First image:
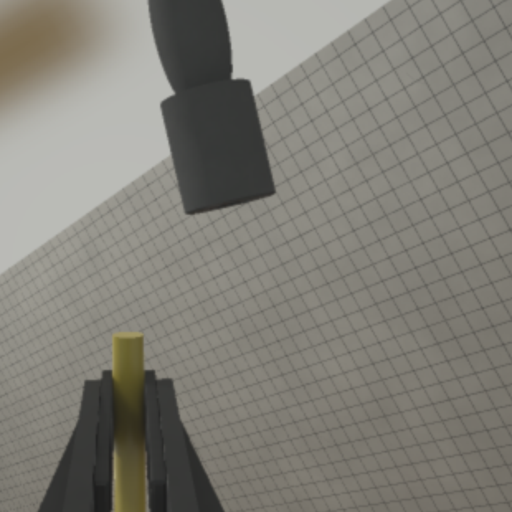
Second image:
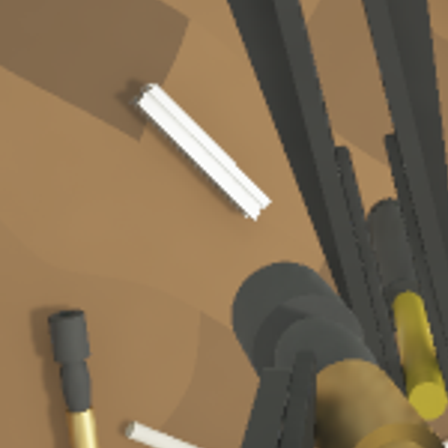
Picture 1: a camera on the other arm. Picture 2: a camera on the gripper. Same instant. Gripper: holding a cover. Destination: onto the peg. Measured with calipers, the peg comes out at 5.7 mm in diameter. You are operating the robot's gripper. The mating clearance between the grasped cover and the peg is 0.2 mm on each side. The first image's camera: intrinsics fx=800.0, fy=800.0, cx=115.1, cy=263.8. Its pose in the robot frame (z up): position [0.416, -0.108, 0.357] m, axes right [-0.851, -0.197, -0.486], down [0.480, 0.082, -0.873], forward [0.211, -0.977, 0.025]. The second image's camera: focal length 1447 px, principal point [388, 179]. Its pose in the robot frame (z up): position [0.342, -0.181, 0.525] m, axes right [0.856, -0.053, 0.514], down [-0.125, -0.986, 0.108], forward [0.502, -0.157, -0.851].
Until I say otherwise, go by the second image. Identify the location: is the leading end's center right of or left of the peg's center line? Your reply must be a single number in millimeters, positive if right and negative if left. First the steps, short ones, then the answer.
Leading end at [282, 312], peg at [428, 401]
Gap along the axis ≈ 23.7 mm
Pushed straight on, it lands at [288, 275]
Its miss has a component of 138.8 px left
Scale that way ≈ 6.77 px/mm
Offset = 138.8 / 6.77 = 20.5 mm
Answer: -20.5
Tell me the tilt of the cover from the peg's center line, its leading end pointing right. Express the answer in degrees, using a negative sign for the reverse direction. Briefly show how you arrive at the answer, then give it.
Leading end at [282, 312]
30 mm back along its center line: [334, 385]
If it were straight, that would be at [272, 373]
The difference has a component of 61.7 px right
At about 9.09 px/mm, that's 61.7 / 9.09 = 6.8 mm
Its back end leans asin(6.8 / 30) = 13° that way, so its leading end points left
Answer: -13
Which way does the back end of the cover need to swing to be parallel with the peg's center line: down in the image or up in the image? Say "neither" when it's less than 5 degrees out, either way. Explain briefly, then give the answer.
Leading end at [282, 312]
30 mm back along its center line: [334, 385]
If it were straight, that would be at [272, 373]
The difference has a component of 13.9 px down in the image
At about 8.82 px/mm, that's 13.9 / 8.82 = 1.6 mm
Its back end leans asin(1.6 / 30) = 3° that way, so its leading end points up in the image
Answer: neither
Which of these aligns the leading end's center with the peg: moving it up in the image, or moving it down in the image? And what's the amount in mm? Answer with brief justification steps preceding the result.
Leading end at [282, 312], peg at [428, 401]
Gap along the axis ≈ 23.7 mm
Pushed straight on, it lands at [288, 275]
Its miss has a component of 126.9 px up in the image
Scale that way ≈ 6.61 px/mm
Offset = 126.9 / 6.61 = 19.2 mm
Answer: 19.2 mm down
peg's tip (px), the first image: [127, 334]
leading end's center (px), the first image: [230, 204]
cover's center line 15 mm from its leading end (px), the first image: [207, 105]
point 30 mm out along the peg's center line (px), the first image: [125, 166]
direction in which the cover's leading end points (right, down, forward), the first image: [0.22, 0.97, -0.01]
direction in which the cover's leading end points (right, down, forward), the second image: [-0.26, -0.18, 0.95]
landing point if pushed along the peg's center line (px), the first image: [230, 362]
